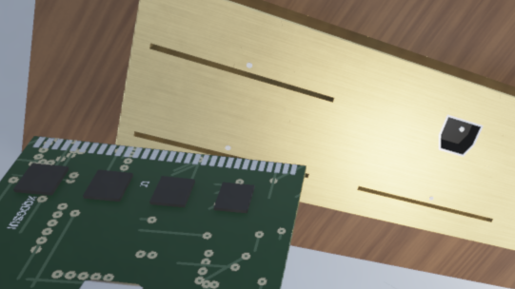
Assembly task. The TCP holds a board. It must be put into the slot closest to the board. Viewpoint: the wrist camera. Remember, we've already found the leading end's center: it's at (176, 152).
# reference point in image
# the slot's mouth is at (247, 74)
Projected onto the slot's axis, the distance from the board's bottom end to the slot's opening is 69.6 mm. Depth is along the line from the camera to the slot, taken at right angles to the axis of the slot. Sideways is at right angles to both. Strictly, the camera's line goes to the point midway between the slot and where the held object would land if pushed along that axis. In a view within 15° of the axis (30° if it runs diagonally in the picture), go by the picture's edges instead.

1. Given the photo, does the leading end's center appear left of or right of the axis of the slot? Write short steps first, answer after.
Leading end at (176, 152), slot at (247, 74)
Gap along the axis ≈ 69.6 mm
Pushed straight in, it lands at (224, 64)
Its miss has a component of 24.4 px left
Scale that way ≈ 2.97 px/mm
Offset = 24.4 / 2.97 = 8.2 mm
Answer: Left
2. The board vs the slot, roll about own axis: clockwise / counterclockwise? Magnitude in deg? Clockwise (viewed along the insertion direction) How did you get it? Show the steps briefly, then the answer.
Across its leading end, its midline runs from (40, 138) to (301, 166)
Matched to the slot, that would run from (35, 117) to (298, 183)
So it's rolled about 13° counterclockwise
Answer: Counterclockwise, 13°
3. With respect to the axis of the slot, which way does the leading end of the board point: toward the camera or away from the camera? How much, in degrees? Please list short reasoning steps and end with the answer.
Leading end at (176, 152)
30 mm back along its center line: (133, 247)
If it were straight, that would be at (141, 219)
The difference has a component of 33.3 px away from the camera
At about 3.79 px/mm, that's 33.3 / 3.79 = 8.8 mm
Its rear end leans asin(8.8 / 30) = 17° that way, so its leading end points toward the camera
Answer: Toward, 17°
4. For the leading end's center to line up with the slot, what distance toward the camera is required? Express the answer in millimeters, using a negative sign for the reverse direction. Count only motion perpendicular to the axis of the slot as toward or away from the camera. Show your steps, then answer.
Leading end at (176, 152), slot at (247, 74)
Gap along the axis ≈ 69.6 mm
Pushed straight in, it lands at (224, 64)
Its miss has a component of 0.2 px toward the camera
Scale that way ≈ 2.51 px/mm
Offset = 0.2 / 2.51 = 0.1 mm
Answer: -0.1
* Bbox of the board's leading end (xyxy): [39, 135, 302, 168]
